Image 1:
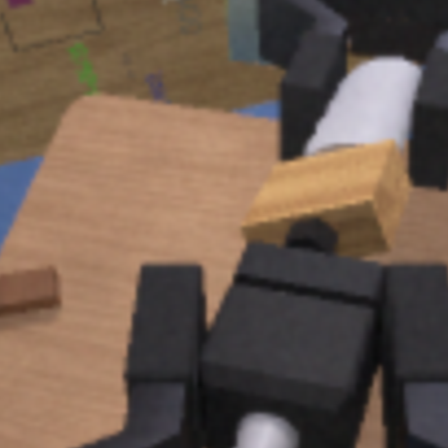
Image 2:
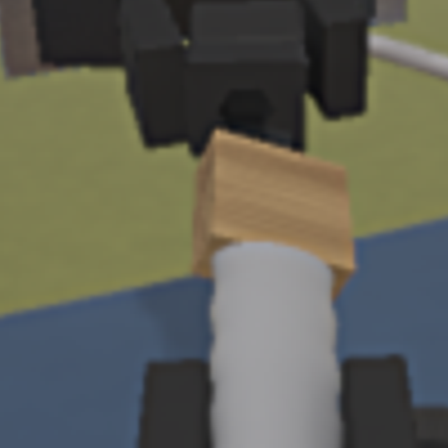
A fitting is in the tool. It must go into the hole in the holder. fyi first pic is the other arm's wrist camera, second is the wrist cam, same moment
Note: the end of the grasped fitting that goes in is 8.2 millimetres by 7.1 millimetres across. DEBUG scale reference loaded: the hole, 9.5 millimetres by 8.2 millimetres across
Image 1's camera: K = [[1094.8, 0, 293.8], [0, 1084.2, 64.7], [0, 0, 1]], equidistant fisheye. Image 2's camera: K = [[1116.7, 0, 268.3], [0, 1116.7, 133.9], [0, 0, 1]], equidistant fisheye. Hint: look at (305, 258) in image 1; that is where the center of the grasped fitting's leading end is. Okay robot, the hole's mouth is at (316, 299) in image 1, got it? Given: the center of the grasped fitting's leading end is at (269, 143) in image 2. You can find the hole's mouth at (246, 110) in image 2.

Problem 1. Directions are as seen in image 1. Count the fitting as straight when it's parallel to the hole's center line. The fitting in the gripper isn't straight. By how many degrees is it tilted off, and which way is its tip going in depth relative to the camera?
10°, tip toward the camera

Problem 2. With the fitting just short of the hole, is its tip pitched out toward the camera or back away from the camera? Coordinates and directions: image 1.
Out toward the camera

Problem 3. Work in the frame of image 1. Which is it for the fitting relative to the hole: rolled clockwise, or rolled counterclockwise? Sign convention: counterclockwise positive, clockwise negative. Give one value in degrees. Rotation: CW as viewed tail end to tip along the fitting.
-23

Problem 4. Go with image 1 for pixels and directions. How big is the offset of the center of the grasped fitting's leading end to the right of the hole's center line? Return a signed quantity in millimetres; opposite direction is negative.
-3.4

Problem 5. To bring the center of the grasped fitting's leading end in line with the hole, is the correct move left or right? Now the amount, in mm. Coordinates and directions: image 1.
Right, 3.4 mm

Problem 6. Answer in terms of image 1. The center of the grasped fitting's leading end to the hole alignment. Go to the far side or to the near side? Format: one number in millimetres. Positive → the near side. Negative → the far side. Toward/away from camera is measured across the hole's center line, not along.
1.7

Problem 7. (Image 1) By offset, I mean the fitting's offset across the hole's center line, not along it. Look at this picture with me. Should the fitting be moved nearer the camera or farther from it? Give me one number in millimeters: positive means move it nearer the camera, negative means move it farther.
+1.7 mm
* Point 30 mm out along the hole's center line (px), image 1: (361, 168)
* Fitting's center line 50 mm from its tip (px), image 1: (369, 115)
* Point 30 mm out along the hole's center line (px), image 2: (244, 222)
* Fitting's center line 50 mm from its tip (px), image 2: (276, 416)
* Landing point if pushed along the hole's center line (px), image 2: (269, 115)
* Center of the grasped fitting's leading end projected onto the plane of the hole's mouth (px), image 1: (290, 299)
